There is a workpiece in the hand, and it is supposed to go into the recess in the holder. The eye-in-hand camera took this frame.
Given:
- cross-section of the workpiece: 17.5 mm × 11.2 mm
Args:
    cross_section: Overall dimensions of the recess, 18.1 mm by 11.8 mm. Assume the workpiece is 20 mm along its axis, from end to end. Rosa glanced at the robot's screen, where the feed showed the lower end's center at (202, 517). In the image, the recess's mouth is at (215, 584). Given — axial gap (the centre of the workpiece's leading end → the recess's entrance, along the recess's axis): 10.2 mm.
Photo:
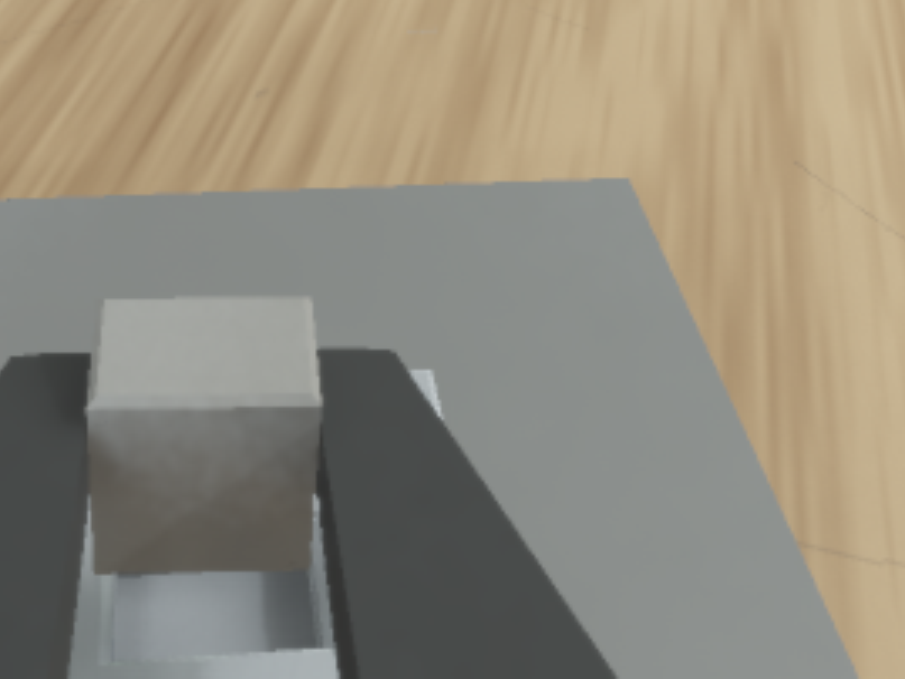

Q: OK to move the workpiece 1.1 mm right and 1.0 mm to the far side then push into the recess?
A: No. Turn the workpiece 2 degrees counterclockwise, as seen from its top. Then make that move, and push it straight in.
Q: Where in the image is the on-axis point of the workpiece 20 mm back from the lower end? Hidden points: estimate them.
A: (204, 346)
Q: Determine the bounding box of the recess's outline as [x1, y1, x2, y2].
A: [110, 520, 324, 654]
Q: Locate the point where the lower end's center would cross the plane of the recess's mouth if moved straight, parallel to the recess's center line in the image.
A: (202, 594)
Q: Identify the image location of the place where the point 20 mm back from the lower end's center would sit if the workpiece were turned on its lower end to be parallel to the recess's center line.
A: (202, 346)
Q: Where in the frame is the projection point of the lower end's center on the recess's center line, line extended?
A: (215, 507)
